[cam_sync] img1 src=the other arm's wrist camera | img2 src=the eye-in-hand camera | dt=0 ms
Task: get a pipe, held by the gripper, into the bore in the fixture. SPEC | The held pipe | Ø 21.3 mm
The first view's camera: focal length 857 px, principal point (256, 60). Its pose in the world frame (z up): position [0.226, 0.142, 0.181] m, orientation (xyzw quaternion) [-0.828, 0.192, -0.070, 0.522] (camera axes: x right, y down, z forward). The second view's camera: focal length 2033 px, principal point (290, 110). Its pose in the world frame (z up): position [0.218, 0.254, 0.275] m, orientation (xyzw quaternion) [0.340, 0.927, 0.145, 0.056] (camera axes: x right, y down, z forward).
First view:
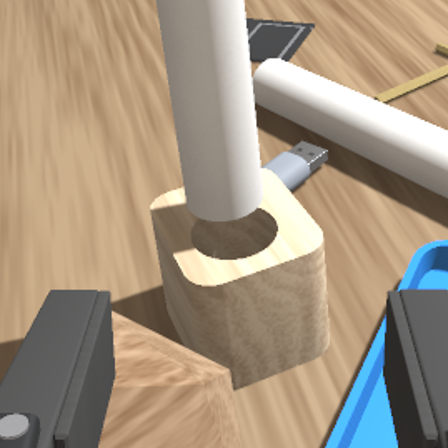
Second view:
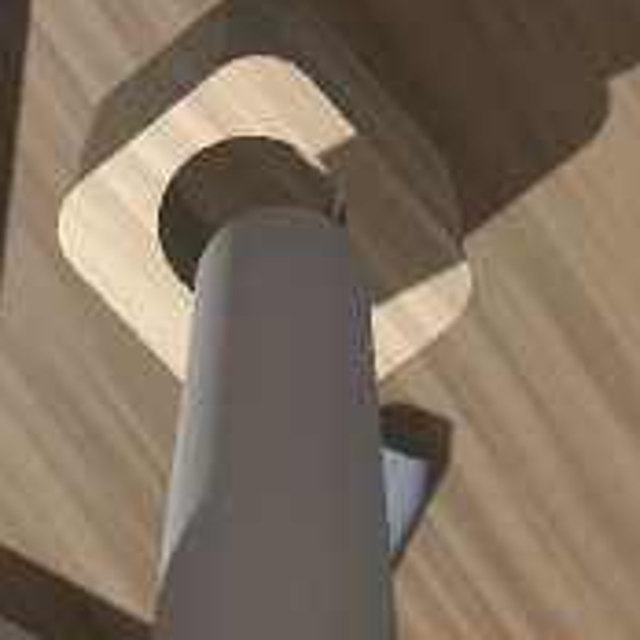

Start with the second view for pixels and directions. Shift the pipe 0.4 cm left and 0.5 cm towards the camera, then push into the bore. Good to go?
Yes. It's already straight, so go ahead.
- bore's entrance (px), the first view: (234, 231)
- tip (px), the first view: (224, 197)
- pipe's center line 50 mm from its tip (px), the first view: (204, 31)
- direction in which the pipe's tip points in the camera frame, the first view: [0.09, 0.89, 0.44]
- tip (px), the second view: (282, 286)
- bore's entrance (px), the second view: (252, 225)
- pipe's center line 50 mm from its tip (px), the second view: (278, 482)
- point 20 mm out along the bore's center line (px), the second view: (248, 287)
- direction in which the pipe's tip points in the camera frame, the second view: [0.00, -0.31, 0.95]
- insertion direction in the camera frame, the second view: [0.01, -0.31, 0.95]
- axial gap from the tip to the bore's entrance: 0.7 cm
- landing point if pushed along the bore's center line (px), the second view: (282, 266)
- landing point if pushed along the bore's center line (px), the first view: (227, 217)
